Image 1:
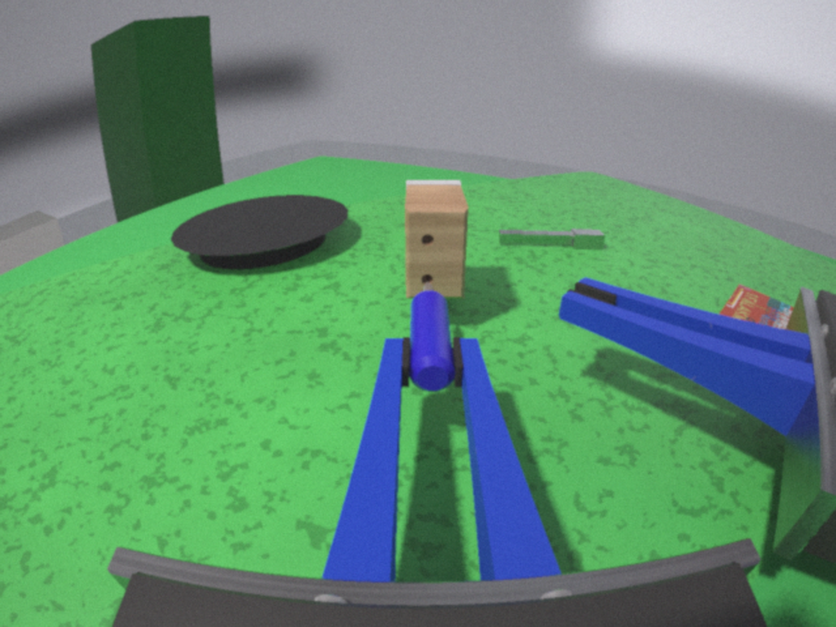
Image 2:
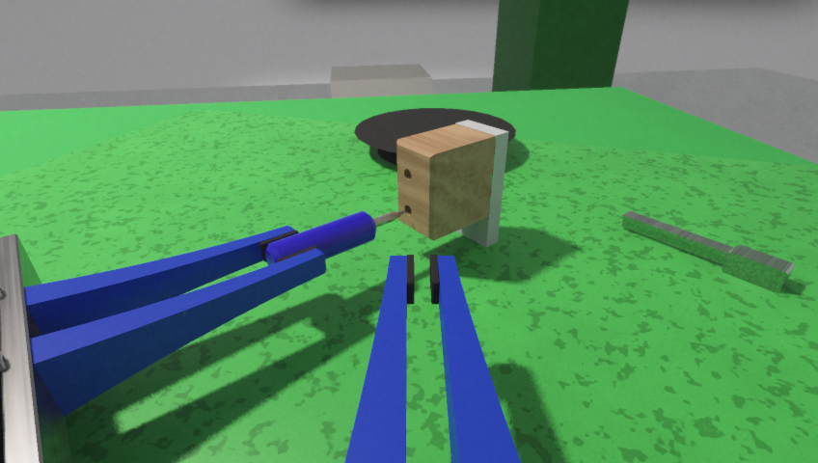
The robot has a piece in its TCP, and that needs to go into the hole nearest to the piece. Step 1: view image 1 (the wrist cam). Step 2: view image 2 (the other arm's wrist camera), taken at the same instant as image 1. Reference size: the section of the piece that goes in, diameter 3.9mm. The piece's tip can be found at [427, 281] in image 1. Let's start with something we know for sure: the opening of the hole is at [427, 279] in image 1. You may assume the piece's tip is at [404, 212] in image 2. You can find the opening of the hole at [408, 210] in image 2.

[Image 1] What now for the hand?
It's lined up and straight, so slide it straight in.
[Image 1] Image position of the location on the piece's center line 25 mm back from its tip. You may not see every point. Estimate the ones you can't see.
[429, 314]
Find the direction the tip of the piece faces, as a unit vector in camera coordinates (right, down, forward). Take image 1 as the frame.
[0.00, -0.50, 0.87]
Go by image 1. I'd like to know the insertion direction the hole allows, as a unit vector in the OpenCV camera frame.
[0.00, -0.50, 0.87]
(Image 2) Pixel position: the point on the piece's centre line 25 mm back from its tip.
[354, 230]
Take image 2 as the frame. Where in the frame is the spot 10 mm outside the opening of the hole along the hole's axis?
[389, 217]
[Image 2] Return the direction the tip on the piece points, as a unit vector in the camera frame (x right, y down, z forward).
[0.77, -0.32, 0.55]
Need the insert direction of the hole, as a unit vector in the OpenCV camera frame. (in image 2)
[0.78, -0.32, 0.55]
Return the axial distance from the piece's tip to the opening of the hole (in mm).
2
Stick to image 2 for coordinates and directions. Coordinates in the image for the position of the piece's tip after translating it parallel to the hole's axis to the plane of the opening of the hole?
[408, 210]
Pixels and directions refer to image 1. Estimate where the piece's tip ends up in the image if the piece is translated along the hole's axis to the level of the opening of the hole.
[427, 279]
